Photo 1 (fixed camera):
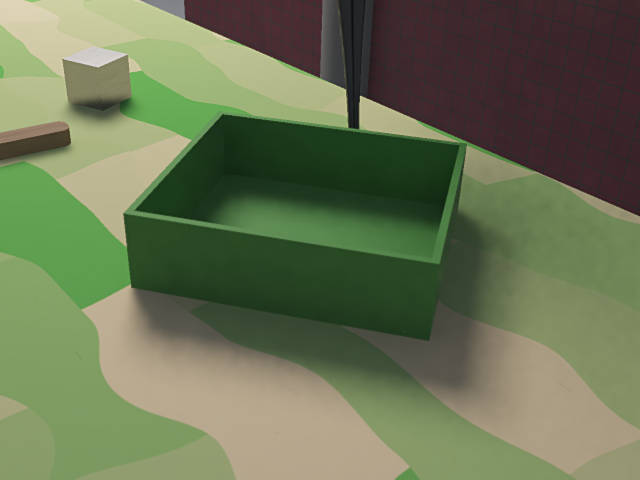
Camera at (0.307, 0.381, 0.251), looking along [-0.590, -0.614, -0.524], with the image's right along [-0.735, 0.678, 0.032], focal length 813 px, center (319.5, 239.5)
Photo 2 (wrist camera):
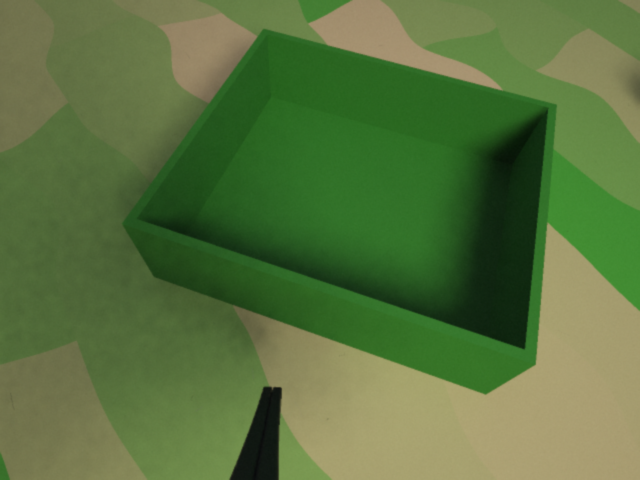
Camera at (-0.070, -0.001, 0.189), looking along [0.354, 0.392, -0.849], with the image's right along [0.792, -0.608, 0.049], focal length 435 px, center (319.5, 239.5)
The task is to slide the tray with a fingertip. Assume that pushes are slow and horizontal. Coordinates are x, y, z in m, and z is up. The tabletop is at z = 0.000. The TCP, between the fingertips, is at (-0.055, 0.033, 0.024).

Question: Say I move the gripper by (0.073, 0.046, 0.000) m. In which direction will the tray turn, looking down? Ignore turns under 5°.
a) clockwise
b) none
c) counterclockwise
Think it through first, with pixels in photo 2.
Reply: The push goes from (272, 393) to (346, 213).
In photo 2, it goes mostly up.
The center of mass is at (358, 198). Projected to the push's height, it's at (360, 186).
The push's line passes through the center of mass.
Pushing up, through the center of mass, slides it with almost no turn.
Answer: b
